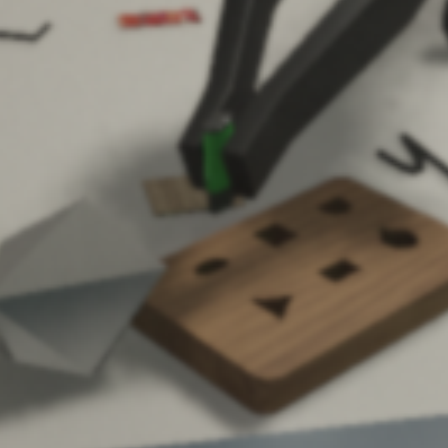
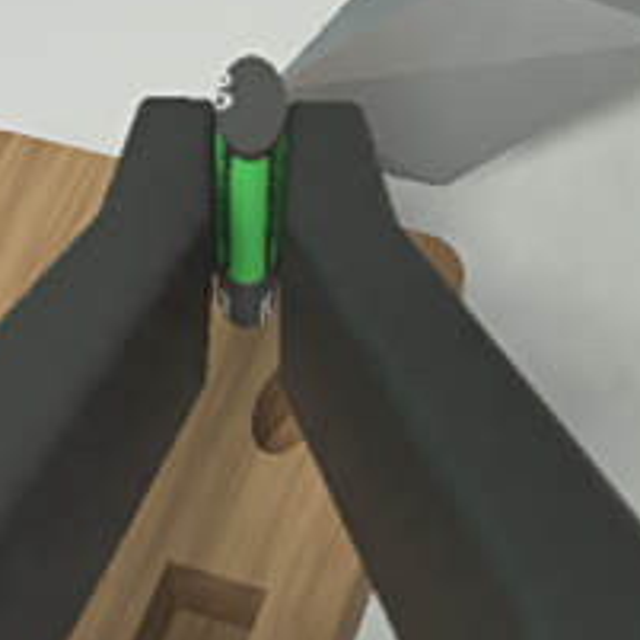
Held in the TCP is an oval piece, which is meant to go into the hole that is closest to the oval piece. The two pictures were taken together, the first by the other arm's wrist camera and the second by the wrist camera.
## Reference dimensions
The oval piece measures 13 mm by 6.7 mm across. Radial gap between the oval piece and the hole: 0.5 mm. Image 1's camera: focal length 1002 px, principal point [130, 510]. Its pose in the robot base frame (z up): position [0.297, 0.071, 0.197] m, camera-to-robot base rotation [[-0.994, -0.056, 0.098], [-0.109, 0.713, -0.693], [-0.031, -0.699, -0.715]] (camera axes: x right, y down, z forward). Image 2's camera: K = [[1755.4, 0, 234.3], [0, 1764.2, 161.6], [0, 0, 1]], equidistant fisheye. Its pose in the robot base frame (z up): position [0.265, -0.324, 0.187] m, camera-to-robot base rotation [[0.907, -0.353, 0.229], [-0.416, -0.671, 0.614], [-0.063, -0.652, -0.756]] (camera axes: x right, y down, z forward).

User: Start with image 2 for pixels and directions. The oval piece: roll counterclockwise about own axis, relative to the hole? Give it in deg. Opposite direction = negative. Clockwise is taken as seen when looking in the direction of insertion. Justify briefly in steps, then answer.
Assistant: Across its leading end, its midline runs from [215, 279] to [277, 280]
Matched to the hole, that would run from [217, 271] to [276, 288]
So it's rolled about 19° counterclockwise
Final answer: 19
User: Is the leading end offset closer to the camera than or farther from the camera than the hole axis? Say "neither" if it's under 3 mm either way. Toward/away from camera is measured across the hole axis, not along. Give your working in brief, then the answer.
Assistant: Image 2: leading end at [246, 280], hole at [288, 405]
Image 1: leading end at [222, 204], hole at [211, 266]
Let g be the gap along the axis, d the offset away from image 2's camera, and s the offset to the right in image 2
s ≈ -3.5 mm
In image 2 it looks 13.6 mm out along the axis: 0.54 g + 0.84 d + 0.01 s = 13.6
In image 1 it looks 18.6 mm out along the axis: 0.85 g - 0.49 d + 0.21 s = 18.6
Solving: g = 23.4 mm, d = 1.2 mm
Final answer: neither
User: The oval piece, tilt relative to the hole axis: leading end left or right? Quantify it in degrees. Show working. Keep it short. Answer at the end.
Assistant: Leading end at [246, 280]
20 mm back along its center line: [250, 152]
If it were straight, that would be at [234, 156]
The difference has a component of 15.6 px right
At about 10.2 px/mm, that's 15.6 / 10.2 = 1.5 mm
Its back end leans asin(1.5 / 20) = 4° that way, so its leading end points left
Final answer: 4° left
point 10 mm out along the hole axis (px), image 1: [212, 239]
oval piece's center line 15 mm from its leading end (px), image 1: [219, 159]
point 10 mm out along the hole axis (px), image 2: [285, 356]
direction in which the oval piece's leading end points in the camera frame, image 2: [-0.01, 0.67, 0.74]
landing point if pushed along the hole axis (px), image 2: [258, 399]
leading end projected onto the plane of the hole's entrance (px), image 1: [219, 270]
